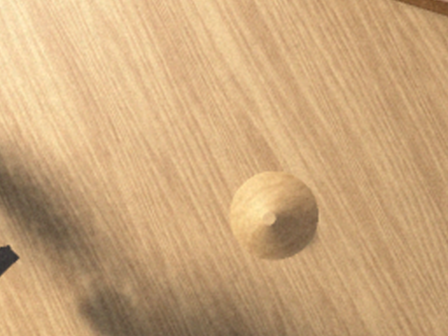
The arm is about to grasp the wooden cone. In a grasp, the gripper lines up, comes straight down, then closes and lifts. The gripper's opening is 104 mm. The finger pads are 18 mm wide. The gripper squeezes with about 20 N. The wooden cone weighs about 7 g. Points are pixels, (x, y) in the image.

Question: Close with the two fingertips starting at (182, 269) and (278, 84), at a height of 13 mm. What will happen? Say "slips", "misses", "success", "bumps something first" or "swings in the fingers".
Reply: misses
